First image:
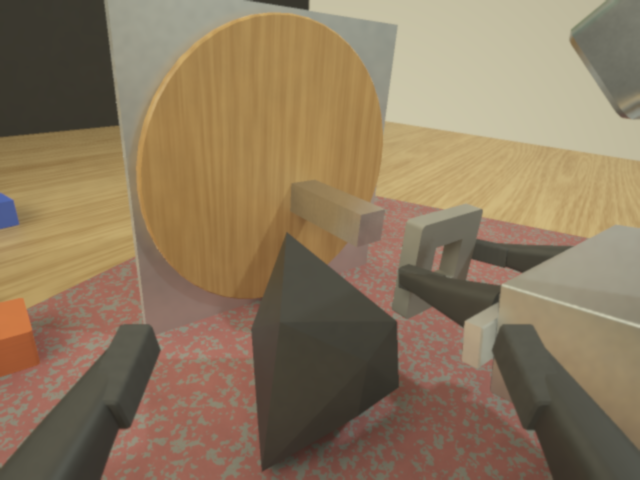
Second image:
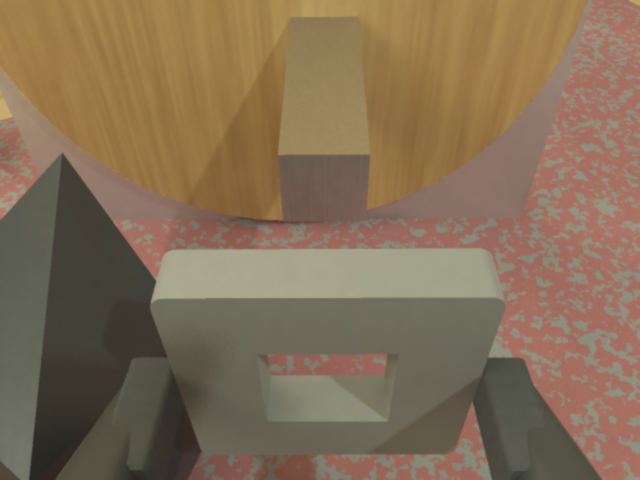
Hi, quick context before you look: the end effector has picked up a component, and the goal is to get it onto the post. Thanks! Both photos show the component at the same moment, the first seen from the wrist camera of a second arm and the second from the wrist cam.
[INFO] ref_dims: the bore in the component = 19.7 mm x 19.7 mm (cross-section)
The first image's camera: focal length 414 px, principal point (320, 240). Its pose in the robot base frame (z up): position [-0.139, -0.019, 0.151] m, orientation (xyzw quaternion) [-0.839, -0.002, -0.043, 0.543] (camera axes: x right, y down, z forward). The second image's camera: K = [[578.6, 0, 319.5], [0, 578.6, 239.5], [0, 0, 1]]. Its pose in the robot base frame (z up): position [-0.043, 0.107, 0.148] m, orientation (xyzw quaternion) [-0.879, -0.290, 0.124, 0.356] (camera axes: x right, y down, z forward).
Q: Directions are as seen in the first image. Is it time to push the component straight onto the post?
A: Yes. It's lined up and straight, so guide it straight on.

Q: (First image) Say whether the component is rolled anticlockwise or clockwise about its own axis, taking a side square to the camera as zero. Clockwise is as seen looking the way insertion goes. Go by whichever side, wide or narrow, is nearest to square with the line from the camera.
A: anticlockwise
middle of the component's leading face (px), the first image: (429, 255)
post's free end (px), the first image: (371, 228)
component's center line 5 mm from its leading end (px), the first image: (438, 260)
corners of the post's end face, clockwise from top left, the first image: (360, 214), (385, 209), (380, 240), (356, 247)
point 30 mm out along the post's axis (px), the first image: (416, 249)
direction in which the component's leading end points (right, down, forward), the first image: [-0.63, -0.36, 0.69]
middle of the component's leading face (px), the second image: (327, 343)
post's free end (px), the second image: (324, 189)
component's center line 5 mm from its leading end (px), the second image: (327, 370)
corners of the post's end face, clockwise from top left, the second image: (277, 154), (370, 154), (366, 221), (283, 221)
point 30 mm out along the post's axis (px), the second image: (324, 305)
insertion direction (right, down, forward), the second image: [0.01, -0.72, 0.70]
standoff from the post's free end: 37.6 mm
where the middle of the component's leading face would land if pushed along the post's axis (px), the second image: (326, 190)
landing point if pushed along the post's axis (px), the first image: (371, 228)
